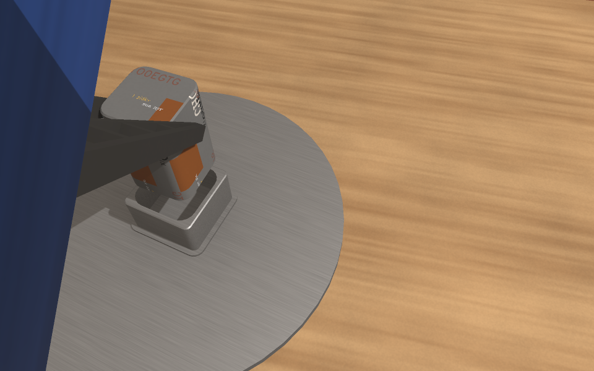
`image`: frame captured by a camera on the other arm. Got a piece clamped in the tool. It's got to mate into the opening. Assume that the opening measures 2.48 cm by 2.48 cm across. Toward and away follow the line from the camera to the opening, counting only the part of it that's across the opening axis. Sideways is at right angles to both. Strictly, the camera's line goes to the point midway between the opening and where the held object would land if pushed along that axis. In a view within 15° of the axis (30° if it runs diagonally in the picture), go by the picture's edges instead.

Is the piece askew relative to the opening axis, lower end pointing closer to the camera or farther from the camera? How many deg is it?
1° closer
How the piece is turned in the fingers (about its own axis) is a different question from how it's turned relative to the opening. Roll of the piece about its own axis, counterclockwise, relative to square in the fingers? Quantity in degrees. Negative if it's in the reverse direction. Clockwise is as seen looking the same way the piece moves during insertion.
0
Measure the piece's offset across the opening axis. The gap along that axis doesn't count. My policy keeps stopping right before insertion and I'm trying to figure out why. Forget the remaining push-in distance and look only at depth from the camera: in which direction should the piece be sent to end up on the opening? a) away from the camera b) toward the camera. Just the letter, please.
a
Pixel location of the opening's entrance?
(176, 186)
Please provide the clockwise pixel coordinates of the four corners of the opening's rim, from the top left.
(167, 152), (222, 173), (186, 224), (128, 200)
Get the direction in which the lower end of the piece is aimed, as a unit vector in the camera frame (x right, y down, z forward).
[0.02, 0.59, 0.81]
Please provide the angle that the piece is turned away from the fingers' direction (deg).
45
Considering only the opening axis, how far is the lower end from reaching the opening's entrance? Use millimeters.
12 mm
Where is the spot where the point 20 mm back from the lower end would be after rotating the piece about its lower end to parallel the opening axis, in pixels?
(161, 131)
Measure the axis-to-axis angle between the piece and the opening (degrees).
1
